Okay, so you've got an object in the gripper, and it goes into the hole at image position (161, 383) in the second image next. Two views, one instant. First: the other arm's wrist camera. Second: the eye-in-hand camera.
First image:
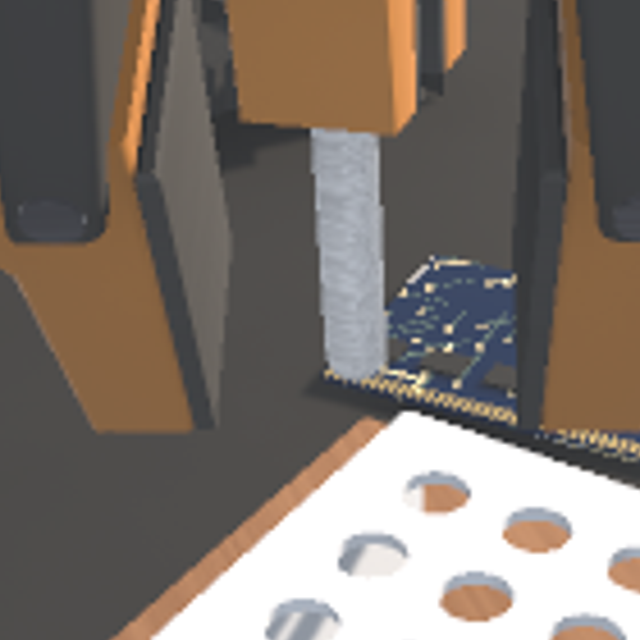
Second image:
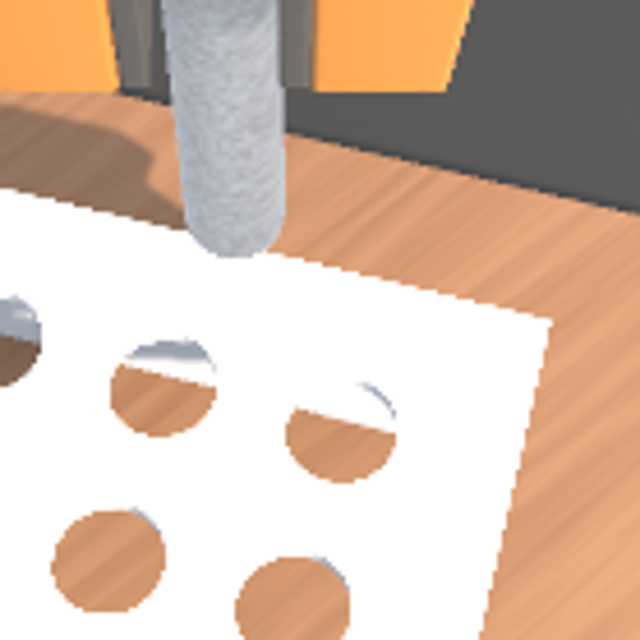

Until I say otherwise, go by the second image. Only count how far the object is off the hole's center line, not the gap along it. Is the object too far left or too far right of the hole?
right

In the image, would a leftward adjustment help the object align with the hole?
Yes

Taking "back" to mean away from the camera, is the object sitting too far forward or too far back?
too far back

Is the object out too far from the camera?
Yes

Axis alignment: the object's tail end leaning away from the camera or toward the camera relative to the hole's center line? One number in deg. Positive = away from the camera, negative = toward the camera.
1

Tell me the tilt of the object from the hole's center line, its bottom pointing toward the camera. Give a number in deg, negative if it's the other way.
1
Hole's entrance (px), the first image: (371, 555)
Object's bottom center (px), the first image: (357, 375)
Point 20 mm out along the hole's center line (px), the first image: (367, 441)
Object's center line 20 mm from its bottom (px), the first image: (350, 248)
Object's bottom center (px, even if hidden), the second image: (235, 231)
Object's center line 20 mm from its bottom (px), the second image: (229, 115)
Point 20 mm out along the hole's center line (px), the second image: (148, 298)
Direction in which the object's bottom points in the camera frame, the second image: [0.02, 0.46, 0.89]
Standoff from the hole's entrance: 25.3 mm
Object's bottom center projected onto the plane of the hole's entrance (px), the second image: (242, 346)
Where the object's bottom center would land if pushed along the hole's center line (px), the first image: (363, 519)
